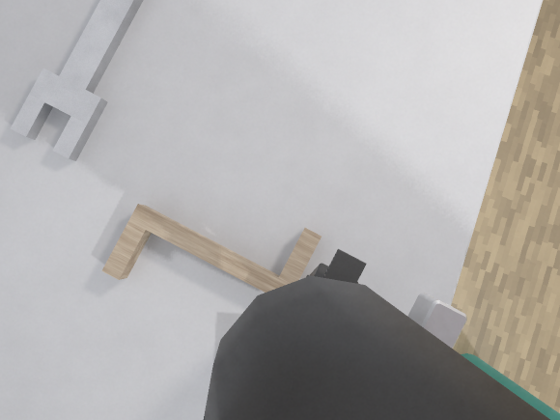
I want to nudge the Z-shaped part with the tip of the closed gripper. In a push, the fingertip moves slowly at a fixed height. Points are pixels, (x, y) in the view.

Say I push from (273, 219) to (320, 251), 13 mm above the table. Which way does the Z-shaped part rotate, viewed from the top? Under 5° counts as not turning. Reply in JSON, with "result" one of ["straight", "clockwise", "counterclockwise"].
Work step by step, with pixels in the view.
In the view, it goes mostly right.
The center of mass is at (214, 253).
The push's line passes above the center of mass.
Pushing right, above the center of mass, turns it clockwise.
Answer: {"result": "clockwise"}
